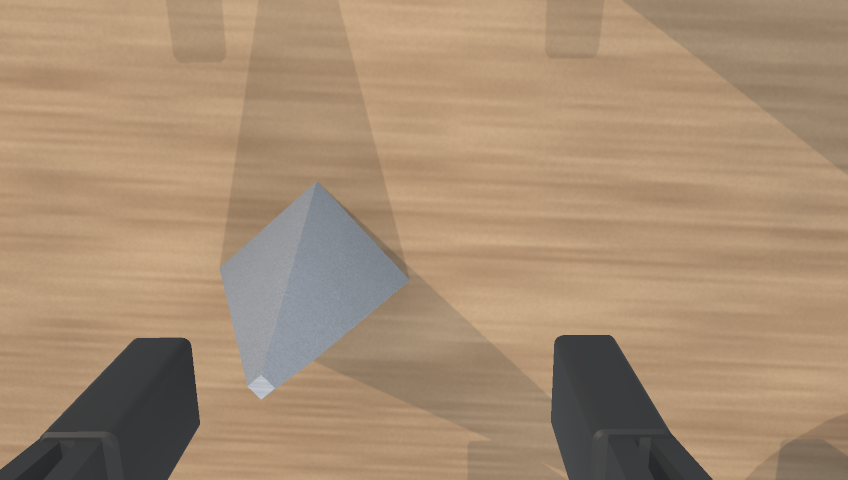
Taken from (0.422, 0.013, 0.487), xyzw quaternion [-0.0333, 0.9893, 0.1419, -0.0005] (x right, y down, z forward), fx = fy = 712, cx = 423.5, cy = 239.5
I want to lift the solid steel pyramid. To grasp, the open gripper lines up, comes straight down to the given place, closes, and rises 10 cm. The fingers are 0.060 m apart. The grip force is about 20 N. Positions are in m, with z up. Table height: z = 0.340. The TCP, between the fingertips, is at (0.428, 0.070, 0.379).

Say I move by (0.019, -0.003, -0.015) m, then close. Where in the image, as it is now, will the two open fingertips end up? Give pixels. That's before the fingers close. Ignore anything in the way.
(123, 324) and (442, 322)

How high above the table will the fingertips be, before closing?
0.024 m

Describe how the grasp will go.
It's held firmly, and lifts cleanly.
